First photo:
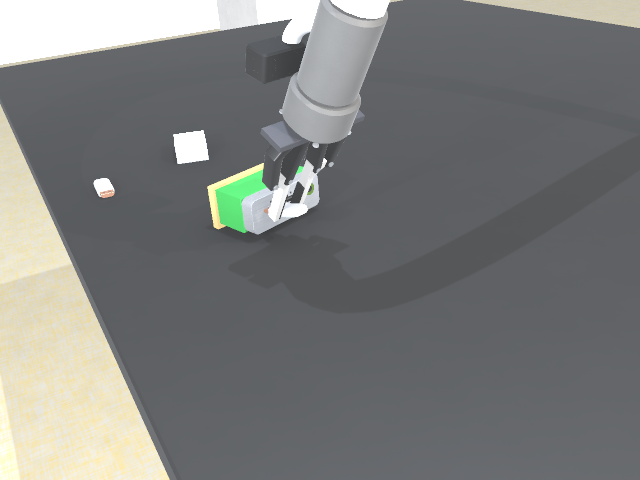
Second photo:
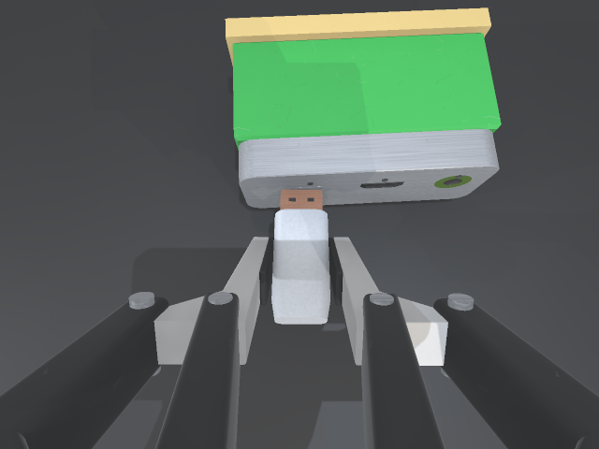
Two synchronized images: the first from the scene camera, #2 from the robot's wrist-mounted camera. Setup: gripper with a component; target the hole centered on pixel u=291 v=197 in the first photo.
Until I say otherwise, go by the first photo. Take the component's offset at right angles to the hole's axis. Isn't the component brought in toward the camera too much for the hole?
Yes
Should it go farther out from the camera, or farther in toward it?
Farther out from the camera, 22 mm.
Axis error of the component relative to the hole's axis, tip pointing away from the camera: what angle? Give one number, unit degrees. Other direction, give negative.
+11
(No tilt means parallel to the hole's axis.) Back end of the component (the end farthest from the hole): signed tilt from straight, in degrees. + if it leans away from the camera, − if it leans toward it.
-11°
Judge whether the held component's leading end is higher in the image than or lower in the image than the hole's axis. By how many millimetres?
Lower, 16 mm
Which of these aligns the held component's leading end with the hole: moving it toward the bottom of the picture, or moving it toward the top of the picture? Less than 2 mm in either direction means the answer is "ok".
Up
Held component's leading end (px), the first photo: (269, 209)
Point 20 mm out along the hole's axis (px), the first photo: (306, 202)
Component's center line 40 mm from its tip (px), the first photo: (297, 210)
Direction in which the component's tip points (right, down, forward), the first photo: [-0.64, -0.06, 0.77]
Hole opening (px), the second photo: (381, 185)
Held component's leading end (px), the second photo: (301, 192)
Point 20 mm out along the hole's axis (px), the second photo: (387, 242)
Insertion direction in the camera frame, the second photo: [-0.05, -0.97, 0.25]
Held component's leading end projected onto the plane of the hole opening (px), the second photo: (301, 189)
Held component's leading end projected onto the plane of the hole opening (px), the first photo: (269, 209)
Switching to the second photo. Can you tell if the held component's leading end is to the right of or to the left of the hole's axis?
Left
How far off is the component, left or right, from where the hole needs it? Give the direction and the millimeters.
28 mm left
